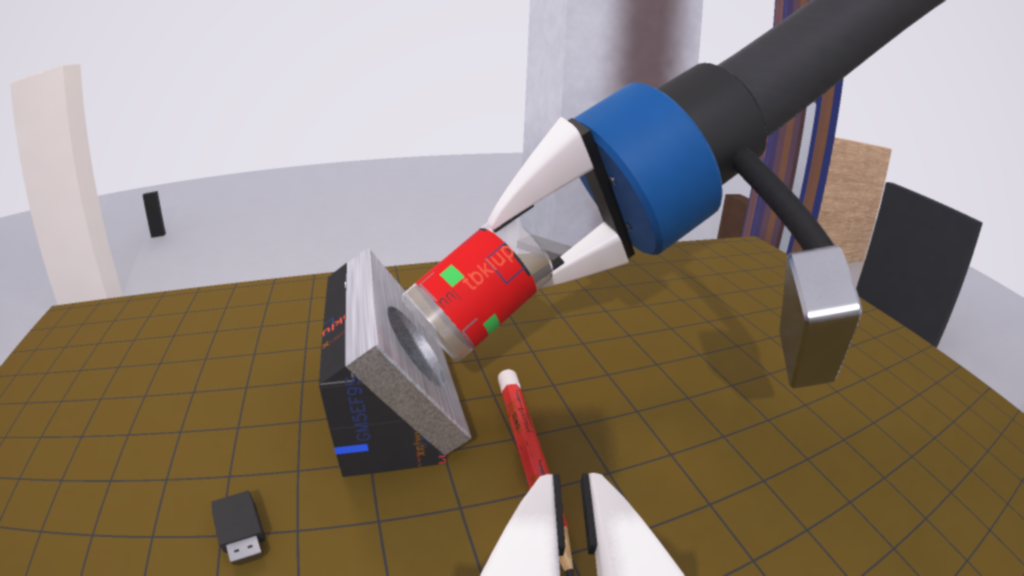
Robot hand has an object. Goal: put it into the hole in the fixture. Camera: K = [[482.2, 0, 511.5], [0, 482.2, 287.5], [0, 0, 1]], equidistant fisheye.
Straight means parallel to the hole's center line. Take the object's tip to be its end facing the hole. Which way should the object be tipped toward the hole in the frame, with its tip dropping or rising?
rising
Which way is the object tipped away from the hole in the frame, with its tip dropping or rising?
dropping
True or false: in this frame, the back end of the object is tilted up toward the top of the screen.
True
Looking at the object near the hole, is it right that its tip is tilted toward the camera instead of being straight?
Yes
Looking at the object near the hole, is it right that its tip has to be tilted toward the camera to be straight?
No
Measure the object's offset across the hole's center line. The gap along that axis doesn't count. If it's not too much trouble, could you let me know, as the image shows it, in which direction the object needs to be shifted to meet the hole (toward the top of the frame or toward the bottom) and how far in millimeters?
Toward the bottom of the frame, 3 mm
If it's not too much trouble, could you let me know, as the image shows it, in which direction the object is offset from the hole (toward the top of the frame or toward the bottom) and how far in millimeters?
Toward the top of the frame, 3 mm
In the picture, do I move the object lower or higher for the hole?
Move it lower in the picture.
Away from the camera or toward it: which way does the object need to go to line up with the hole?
toward
